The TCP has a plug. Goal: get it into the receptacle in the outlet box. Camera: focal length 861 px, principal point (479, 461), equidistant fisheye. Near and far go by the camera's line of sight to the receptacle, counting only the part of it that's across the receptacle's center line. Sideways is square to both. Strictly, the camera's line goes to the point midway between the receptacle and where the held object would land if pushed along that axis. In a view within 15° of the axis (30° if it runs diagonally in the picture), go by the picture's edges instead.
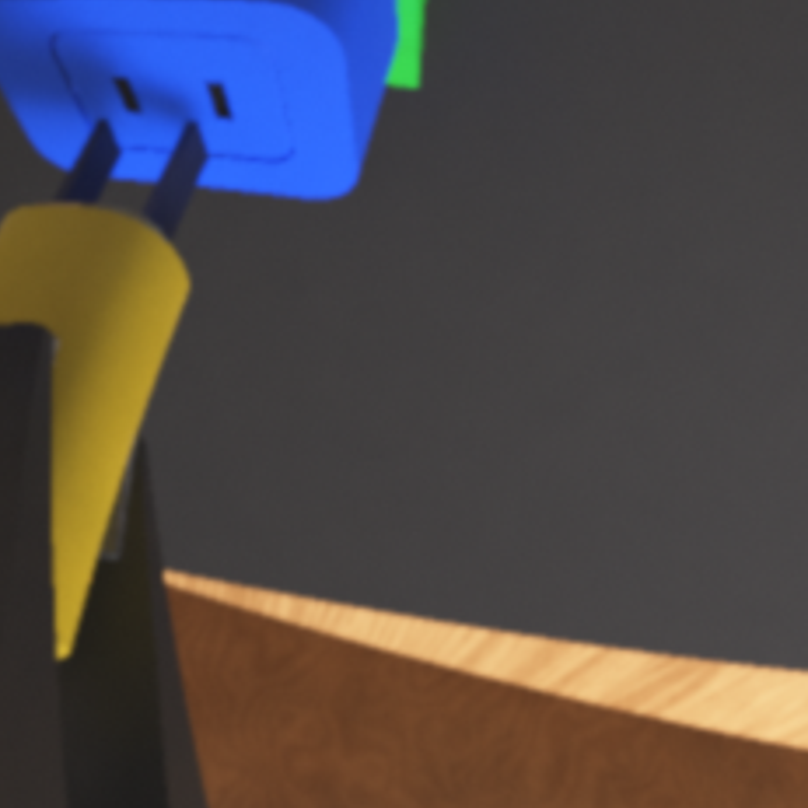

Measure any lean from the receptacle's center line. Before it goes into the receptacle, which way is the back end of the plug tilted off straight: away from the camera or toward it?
The back end is tilted 6° toward the camera.

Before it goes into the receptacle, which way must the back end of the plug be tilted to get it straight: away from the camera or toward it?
The back end must be tilted 6° away from the camera.

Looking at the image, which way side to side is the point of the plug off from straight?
Right

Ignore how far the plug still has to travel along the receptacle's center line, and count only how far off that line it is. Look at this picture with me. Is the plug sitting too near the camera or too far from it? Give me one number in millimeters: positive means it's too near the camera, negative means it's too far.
-4.7 mm

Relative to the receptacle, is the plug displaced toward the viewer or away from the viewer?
Away from the viewer

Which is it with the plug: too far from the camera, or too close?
Too far from the camera, 4.7 mm.
